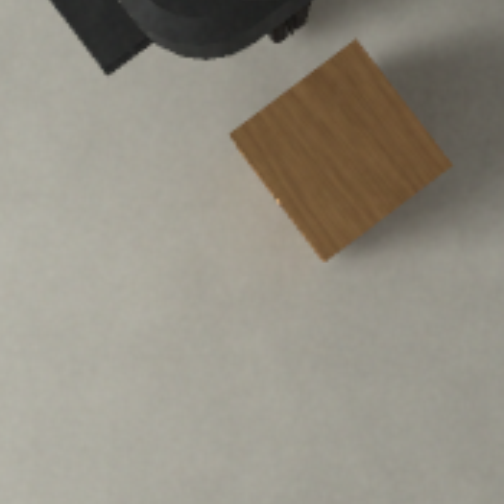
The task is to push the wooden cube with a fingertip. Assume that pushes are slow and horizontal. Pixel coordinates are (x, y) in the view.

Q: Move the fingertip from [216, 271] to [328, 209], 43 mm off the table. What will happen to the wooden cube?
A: It slides, and turns counterclockwise by about 10° (seen from above).
